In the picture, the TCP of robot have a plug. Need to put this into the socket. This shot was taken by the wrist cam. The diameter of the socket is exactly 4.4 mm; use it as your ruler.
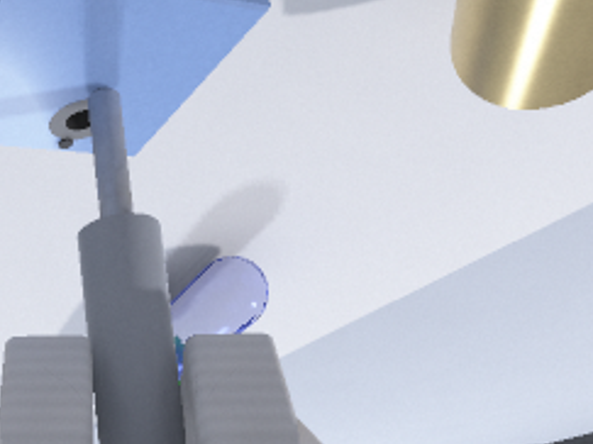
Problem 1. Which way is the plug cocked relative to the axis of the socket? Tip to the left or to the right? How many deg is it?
Right, 4 degrees

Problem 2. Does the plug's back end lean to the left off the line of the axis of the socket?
Yes

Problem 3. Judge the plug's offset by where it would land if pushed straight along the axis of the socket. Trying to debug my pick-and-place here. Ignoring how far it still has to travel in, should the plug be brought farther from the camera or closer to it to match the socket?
Farther

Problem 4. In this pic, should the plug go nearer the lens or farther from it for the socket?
Farther

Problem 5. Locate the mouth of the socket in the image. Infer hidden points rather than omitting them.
[82, 120]

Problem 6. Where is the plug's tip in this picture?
[103, 94]

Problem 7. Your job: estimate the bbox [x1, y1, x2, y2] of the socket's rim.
[65, 109, 98, 130]

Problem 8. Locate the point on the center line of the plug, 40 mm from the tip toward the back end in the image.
[138, 412]

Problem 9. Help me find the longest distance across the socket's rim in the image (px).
34 px

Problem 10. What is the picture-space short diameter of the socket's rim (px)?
19 px

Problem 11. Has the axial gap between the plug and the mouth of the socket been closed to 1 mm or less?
Yes

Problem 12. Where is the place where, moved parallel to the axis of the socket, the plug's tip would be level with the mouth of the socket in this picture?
[102, 92]

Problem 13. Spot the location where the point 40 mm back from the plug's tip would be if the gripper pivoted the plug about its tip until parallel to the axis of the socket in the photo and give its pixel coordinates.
[165, 408]
